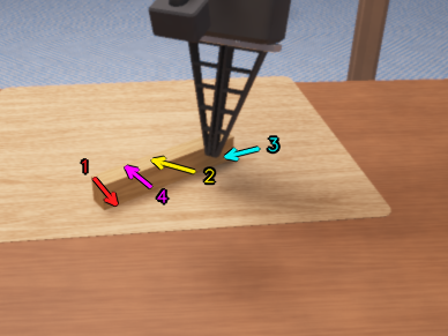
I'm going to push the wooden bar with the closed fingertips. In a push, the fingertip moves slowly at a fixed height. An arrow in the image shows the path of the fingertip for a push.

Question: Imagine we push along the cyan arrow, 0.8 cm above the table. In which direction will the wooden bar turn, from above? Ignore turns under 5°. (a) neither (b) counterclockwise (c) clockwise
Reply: a
